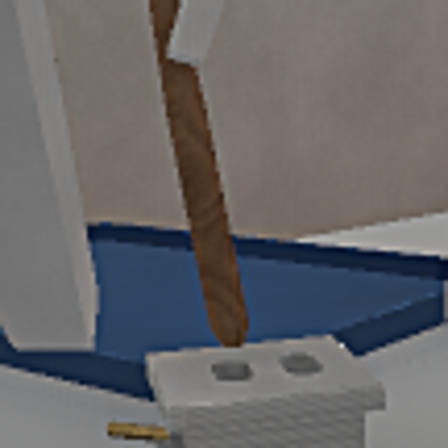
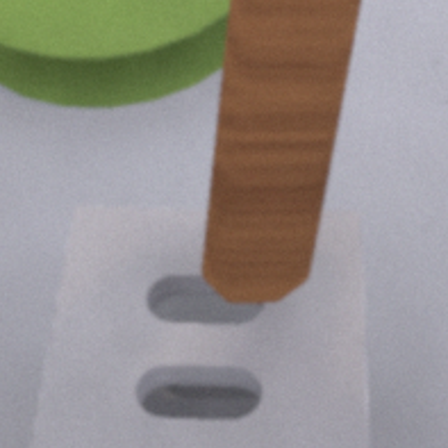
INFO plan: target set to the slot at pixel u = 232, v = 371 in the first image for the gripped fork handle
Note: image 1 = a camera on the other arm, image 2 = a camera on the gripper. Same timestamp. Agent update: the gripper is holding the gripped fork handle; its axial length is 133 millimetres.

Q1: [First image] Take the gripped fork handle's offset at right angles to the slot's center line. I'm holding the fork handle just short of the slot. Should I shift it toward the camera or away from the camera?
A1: I should shift it toward the camera.
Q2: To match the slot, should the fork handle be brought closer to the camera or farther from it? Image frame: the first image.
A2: Closer
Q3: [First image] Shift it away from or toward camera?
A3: Toward
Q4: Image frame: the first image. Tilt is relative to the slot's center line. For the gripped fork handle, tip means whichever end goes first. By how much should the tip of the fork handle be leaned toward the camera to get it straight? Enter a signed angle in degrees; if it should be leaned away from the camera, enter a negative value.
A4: -6°
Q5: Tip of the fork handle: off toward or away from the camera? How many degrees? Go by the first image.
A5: Toward, 6°
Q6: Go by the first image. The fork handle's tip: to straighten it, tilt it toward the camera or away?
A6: Away, by 6°.
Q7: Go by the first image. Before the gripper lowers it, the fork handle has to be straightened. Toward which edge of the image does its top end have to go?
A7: Right
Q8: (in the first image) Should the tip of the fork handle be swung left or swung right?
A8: It should be swung left.
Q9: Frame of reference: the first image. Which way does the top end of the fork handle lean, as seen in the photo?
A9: Left
